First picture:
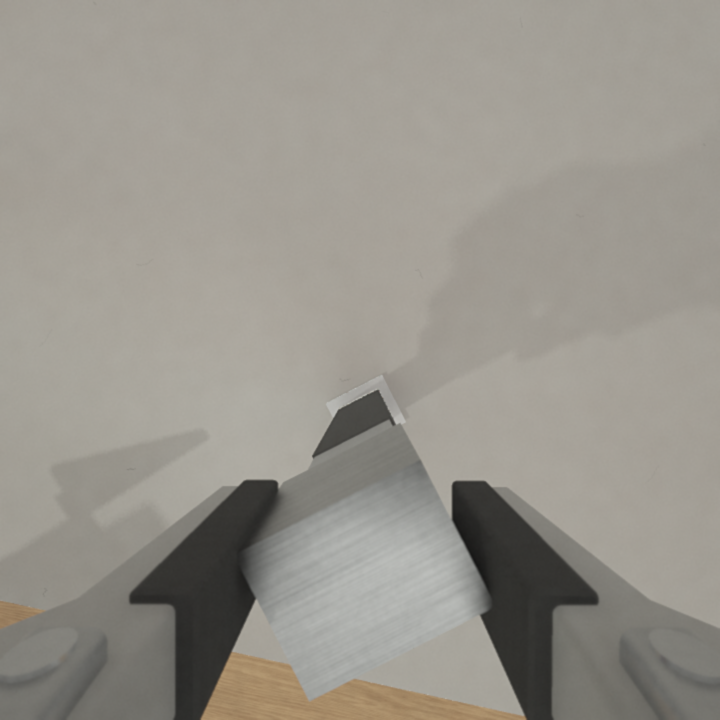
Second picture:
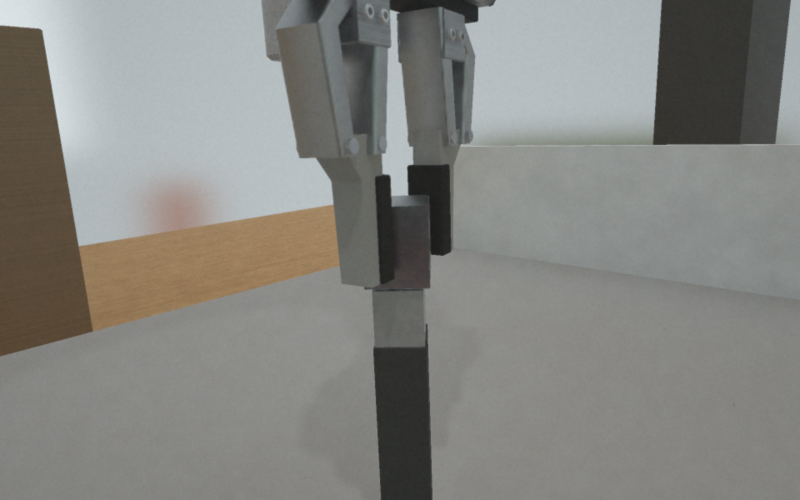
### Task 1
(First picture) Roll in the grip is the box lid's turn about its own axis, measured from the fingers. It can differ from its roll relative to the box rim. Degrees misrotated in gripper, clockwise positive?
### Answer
-27°

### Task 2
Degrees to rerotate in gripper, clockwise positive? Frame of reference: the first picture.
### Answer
+27°

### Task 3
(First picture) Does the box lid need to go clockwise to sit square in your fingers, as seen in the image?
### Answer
Yes
